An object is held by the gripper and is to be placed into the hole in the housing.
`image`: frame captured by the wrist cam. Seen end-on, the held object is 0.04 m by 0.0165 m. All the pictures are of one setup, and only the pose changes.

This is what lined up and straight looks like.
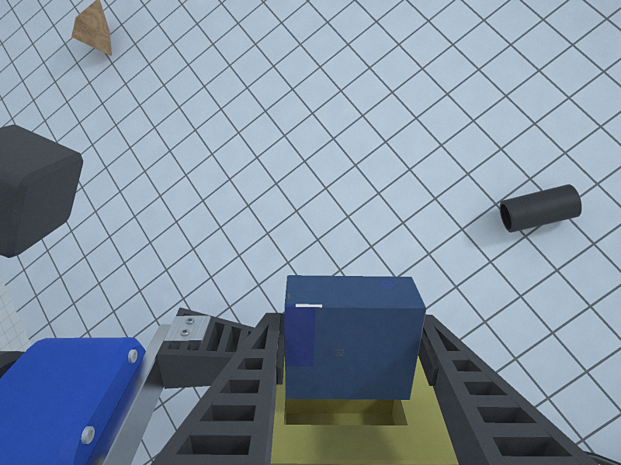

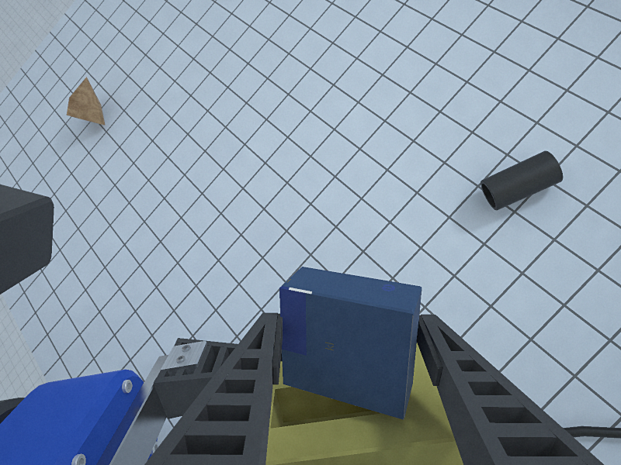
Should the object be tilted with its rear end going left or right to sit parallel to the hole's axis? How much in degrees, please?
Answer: Left, 9.3 degrees
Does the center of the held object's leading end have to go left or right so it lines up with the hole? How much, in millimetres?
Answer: Left, 6.1 mm
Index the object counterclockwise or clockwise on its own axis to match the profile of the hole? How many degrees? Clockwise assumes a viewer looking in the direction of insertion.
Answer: Counterclockwise, 22.8 degrees
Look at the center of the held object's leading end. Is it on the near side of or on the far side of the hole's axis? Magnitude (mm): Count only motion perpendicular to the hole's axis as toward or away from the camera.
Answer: Near side, 1.3 mm
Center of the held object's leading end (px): (347, 385)
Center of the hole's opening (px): (331, 399)
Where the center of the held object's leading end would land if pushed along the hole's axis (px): (350, 398)

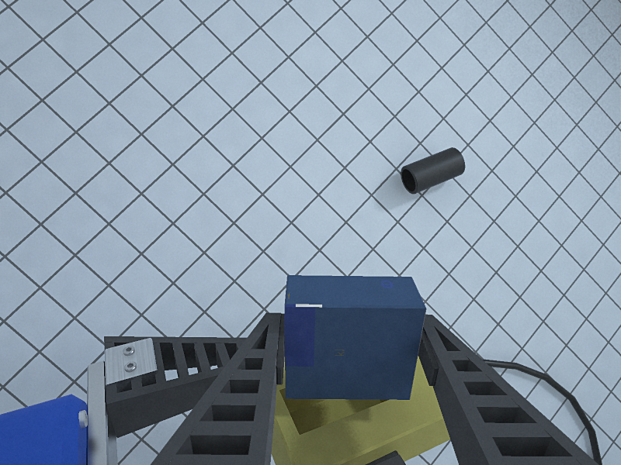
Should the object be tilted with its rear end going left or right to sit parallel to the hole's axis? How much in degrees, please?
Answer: Right, 5.8 degrees
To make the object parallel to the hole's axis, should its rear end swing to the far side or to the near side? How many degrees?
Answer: Near side, 4.1 degrees
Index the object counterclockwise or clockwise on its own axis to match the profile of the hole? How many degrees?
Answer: Counterclockwise, 25.2 degrees
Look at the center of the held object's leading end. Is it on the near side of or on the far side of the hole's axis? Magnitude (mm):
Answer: Near side, 2.3 mm
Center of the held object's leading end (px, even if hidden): (345, 380)
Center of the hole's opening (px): (341, 392)
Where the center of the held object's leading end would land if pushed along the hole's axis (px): (341, 397)
